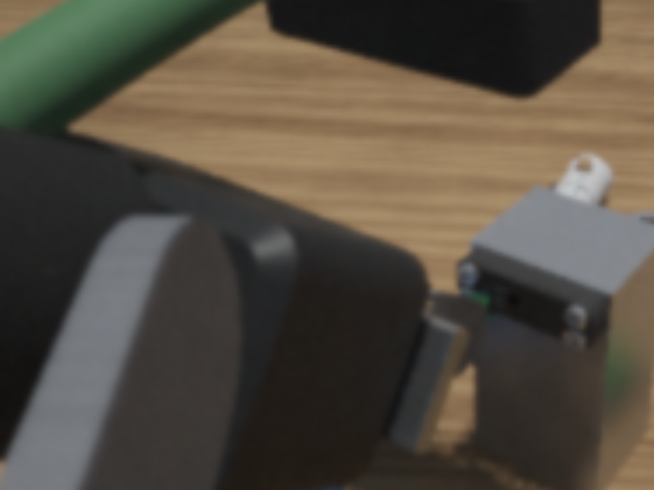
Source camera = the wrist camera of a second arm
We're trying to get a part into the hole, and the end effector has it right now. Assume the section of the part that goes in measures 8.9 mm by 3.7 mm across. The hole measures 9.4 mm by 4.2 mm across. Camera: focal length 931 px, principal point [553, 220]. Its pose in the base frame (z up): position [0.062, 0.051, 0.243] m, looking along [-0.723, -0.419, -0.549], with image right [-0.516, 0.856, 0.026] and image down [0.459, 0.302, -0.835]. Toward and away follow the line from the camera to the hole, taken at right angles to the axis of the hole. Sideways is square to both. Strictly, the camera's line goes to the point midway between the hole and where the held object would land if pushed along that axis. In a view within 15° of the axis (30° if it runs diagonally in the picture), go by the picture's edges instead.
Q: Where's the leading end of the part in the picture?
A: [498, 290]
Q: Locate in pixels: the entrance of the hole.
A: [505, 297]
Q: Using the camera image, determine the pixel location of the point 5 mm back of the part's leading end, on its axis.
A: [487, 299]
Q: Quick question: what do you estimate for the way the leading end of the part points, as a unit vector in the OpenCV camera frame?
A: [0.56, -0.44, 0.70]
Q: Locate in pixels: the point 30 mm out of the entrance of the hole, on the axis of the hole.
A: [442, 356]
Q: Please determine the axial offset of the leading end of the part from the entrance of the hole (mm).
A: 1.2 mm
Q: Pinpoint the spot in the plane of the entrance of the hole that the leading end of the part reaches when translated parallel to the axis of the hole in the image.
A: [500, 288]
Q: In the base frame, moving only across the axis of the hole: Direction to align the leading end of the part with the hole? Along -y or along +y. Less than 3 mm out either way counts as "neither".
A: neither
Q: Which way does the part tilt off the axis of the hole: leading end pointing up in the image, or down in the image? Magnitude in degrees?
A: Can't tell exactly from this view: probably between 23 deg up and 12 deg down. A closer look or another angle would help.
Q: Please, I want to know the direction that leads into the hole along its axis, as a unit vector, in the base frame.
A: [-1.00, 0.00, 0.00]
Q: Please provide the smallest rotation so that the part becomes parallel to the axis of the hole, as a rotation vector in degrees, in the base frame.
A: [0, 0, 3]
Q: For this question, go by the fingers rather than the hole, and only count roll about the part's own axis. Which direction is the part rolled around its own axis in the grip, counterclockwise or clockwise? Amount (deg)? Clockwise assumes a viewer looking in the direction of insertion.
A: Can't tell exactly from this view: probably between 3 deg clockwise and 37 deg counterclockwise. I'd look again from closer, or from another side.
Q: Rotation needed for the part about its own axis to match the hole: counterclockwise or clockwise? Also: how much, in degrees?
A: Unclear from this view: probably between 25 deg clockwise and 15 deg counterclockwise. I'd look again from closer, or from another side.
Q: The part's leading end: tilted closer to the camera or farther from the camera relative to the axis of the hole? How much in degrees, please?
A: Hard to tell from this view: somewhere between 30 deg closer and 5 deg farther. A closer look or another angle would help.
